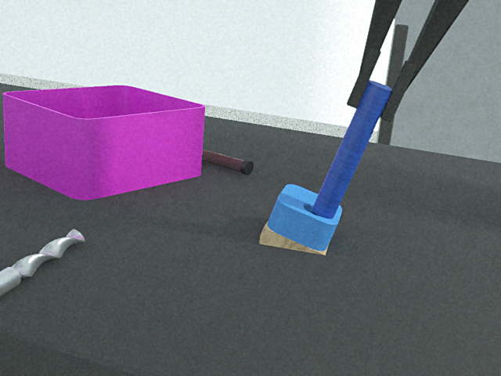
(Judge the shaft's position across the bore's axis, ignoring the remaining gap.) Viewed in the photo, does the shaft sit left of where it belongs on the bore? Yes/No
No
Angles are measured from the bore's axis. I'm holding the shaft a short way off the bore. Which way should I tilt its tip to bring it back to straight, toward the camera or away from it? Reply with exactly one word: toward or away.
toward
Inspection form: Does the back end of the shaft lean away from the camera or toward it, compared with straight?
The back end leans 2° toward the camera.
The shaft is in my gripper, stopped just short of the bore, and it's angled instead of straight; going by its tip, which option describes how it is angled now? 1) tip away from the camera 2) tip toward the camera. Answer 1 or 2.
1
